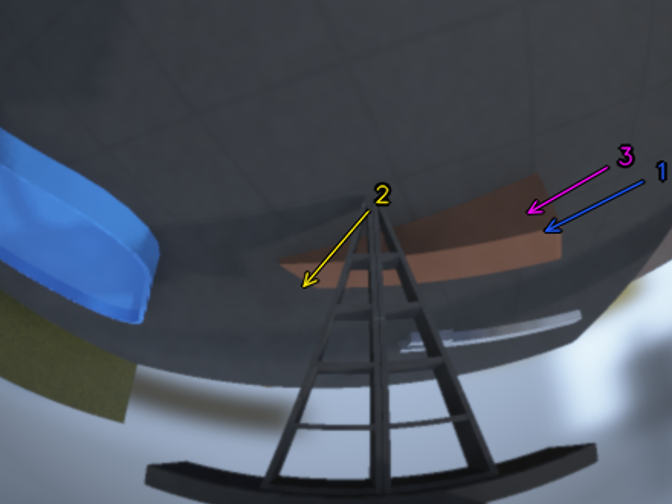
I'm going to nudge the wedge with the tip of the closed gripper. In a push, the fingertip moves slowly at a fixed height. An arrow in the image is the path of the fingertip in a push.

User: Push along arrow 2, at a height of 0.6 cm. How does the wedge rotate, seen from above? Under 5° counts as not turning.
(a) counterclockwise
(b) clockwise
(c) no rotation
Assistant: a
